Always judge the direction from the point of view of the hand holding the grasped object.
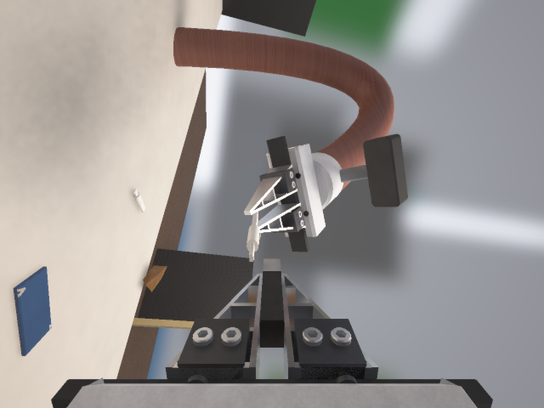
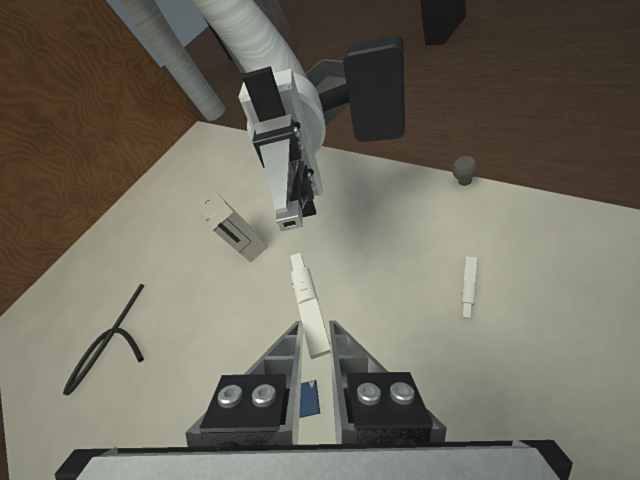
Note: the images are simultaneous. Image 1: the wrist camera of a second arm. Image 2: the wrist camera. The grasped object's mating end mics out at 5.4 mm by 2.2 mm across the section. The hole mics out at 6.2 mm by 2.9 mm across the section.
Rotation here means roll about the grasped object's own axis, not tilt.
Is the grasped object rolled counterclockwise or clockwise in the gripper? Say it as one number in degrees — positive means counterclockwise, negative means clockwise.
13.5
